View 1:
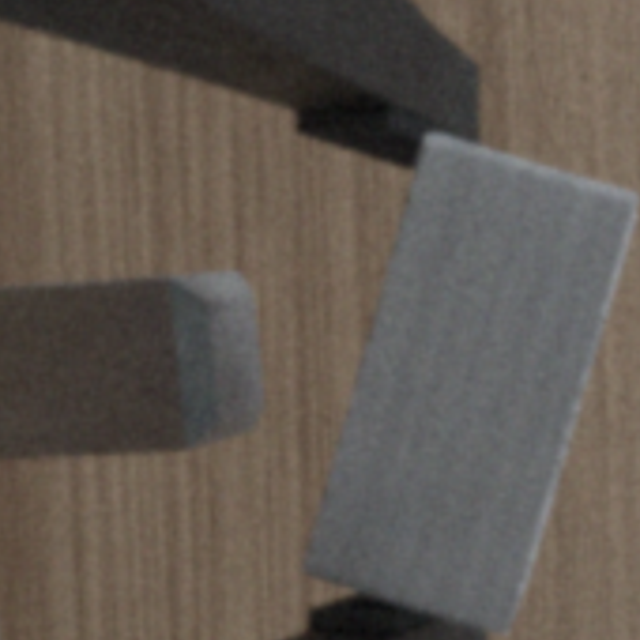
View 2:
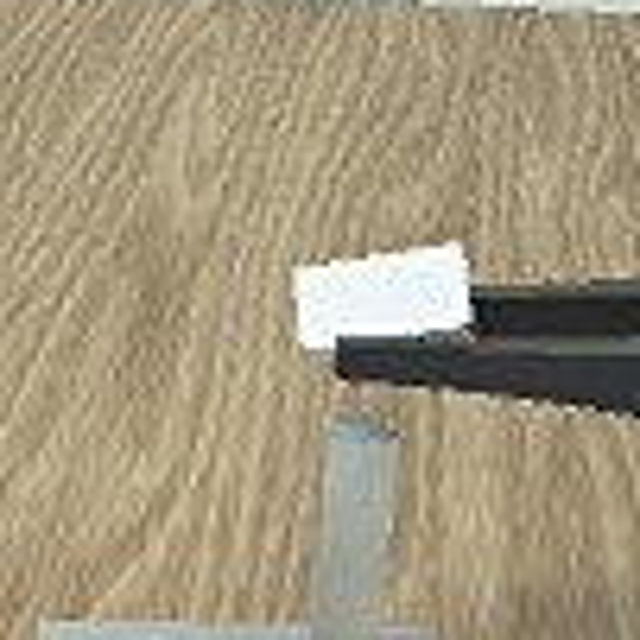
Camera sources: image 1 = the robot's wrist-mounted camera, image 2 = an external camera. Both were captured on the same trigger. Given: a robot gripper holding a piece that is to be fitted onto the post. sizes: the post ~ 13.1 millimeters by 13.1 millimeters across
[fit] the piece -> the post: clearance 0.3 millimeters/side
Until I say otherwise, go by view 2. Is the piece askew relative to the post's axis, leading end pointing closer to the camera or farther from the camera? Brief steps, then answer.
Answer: If it were straight, the piece would be seen about 75° from end-on
It's seen about 94° from end-on
Its tail end leans 94 - 75 = 19° farther from the camera, so its leading end points closer to the camera
Final answer: Closer
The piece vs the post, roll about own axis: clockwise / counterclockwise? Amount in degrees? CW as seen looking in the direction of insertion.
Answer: 5° clockwise
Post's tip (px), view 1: (237, 356)
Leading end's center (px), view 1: (390, 351)
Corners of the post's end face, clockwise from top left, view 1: (207, 301), (254, 295), (264, 407), (219, 420)
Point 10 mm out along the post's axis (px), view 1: (358, 349)
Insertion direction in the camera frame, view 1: [-0.98, 0.04, 0.22]
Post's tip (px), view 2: (359, 418)
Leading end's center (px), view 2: (388, 344)
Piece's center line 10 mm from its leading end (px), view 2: (381, 289)
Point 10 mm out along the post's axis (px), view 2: (362, 365)
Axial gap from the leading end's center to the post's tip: 14.0 mm
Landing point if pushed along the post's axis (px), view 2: (384, 418)
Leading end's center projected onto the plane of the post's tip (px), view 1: (213, 361)
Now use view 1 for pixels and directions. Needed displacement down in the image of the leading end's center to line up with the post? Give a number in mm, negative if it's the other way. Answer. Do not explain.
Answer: -0.3
